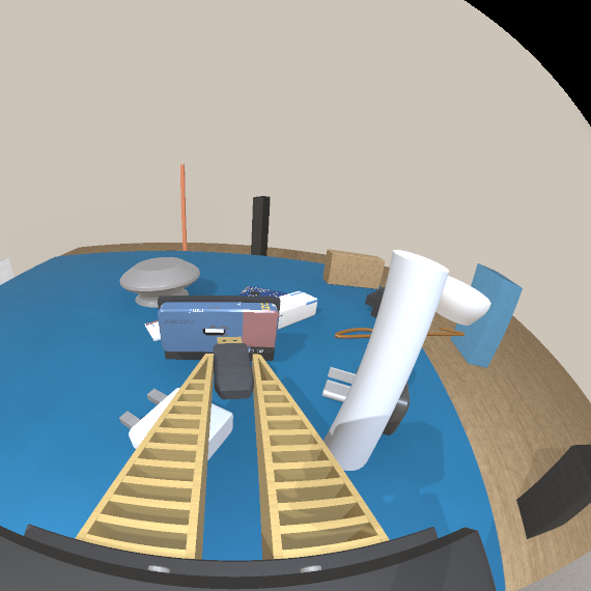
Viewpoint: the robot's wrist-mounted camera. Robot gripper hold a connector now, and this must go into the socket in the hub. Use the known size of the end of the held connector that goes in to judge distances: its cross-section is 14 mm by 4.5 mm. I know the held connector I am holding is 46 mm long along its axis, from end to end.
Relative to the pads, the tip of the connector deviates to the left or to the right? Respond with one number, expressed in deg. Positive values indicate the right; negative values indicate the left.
-4

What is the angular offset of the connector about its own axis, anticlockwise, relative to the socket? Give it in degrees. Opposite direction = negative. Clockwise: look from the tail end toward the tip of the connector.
0

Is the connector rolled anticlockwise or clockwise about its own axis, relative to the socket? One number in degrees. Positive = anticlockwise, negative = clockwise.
0

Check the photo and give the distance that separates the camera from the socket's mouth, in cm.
16.6 cm

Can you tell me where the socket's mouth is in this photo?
x=214, y=332

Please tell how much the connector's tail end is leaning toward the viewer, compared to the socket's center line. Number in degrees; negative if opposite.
0

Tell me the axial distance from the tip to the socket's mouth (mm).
8

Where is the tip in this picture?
x=229, y=339

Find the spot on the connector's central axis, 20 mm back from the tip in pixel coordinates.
x=231, y=360

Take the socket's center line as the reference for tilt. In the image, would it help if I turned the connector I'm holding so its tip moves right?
Yes

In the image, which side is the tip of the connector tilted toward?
Left

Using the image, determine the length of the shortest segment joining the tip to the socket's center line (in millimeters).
9
